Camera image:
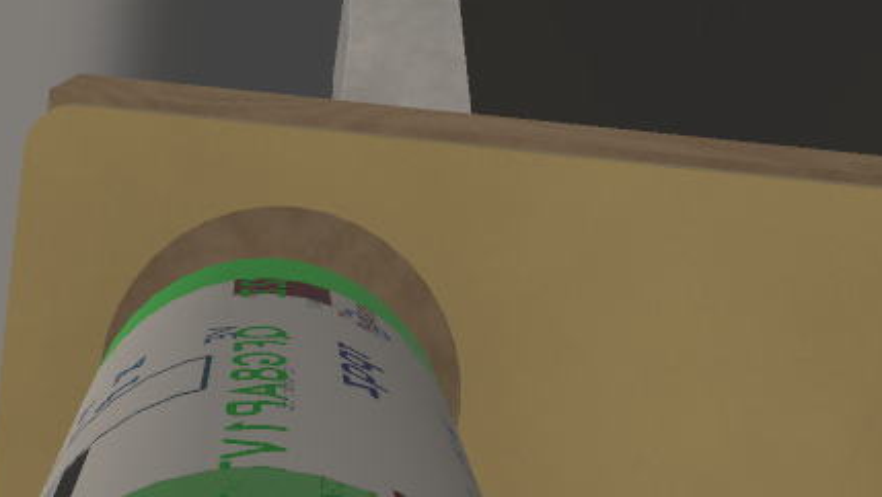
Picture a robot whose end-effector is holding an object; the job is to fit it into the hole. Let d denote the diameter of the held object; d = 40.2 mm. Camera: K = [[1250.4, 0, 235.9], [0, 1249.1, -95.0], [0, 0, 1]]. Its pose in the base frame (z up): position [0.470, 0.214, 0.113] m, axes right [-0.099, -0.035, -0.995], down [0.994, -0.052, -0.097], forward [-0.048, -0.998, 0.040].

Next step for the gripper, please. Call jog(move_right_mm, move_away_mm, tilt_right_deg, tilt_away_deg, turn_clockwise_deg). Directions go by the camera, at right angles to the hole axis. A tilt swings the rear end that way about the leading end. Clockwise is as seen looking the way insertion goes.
jog(1.5, 0.2, 0, 0, 0)
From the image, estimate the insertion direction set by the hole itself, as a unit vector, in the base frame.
[0.00, -1.00, 0.00]
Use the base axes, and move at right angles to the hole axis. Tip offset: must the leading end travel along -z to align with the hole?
Yes
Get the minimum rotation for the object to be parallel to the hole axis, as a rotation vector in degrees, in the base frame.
[0, 0, 0]
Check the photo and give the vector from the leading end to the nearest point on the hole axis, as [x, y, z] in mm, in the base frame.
[0.1, 0.0, -1.5]
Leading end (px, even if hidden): [266, 435]
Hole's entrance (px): [279, 388]
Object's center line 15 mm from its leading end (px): [264, 491]
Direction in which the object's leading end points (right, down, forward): [0.04, 0.05, 1.00]
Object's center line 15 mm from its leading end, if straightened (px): [264, 491]
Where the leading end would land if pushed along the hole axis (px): [267, 386]
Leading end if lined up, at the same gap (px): [279, 437]
